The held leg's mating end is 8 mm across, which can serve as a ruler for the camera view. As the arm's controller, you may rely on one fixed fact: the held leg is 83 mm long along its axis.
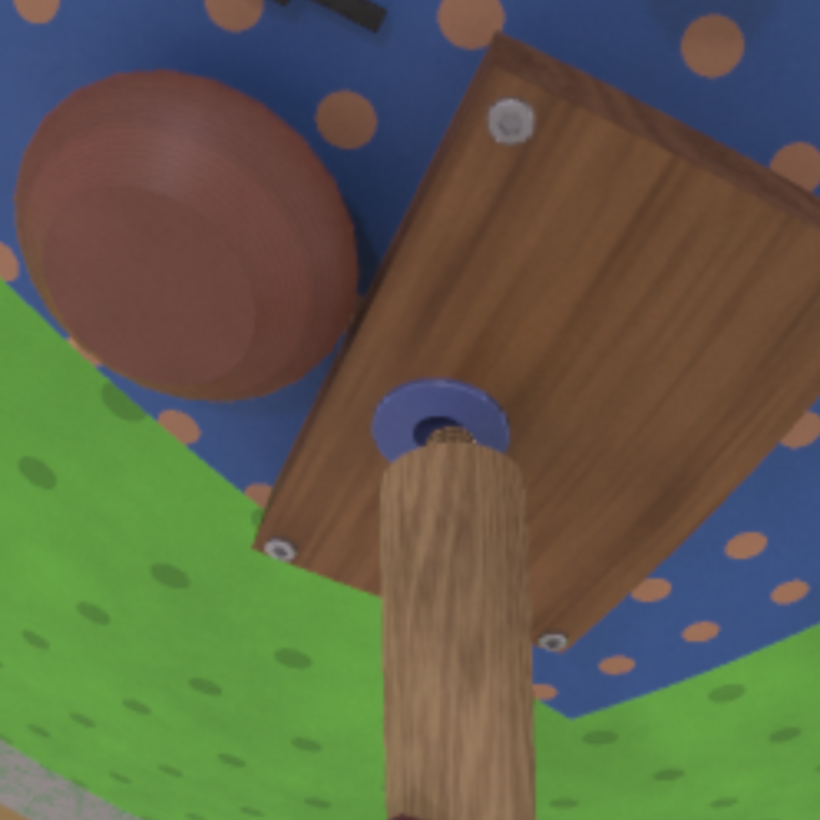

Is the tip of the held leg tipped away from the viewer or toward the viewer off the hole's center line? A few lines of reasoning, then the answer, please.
If it were straight, the held leg would be seen about 44° from end-on
It's seen about 49° from end-on
Its rear end leans 49 - 44 = 5° away from the viewer, so its tip points toward the viewer
Answer: Toward
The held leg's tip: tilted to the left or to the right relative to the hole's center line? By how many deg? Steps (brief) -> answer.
Tip at (451, 441)
50 mm back along its center line: (459, 728)
If it were straight, that would be at (412, 713)
The difference has a component of 48.8 px to the right
At about 8.14 px/mm, that's 48.8 / 8.14 = 6.0 mm
Its rear end leans asin(6.0 / 50) = 7° that way, so its tip points to the left
Answer: Left, 7 degrees
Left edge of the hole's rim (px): (412, 432)
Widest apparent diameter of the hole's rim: 55 px
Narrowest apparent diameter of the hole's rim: 39 px
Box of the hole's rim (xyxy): [412, 416, 467, 455]
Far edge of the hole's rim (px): (437, 455)
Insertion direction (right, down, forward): [0.11, -0.46, 0.88]
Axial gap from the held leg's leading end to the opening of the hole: 2.2 mm
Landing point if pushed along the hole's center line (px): (452, 432)
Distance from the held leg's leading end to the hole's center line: 2.3 mm
